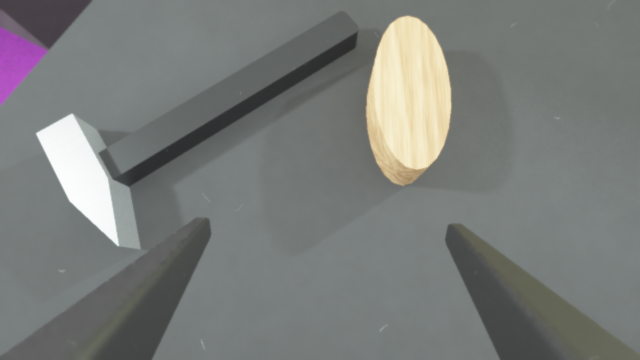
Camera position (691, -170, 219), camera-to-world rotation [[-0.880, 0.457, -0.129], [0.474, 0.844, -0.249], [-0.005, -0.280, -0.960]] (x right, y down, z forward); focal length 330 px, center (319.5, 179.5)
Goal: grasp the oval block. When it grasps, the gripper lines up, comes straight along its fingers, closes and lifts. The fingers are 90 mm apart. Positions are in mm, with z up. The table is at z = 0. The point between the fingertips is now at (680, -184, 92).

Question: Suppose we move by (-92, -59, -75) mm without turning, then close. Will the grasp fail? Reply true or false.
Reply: false
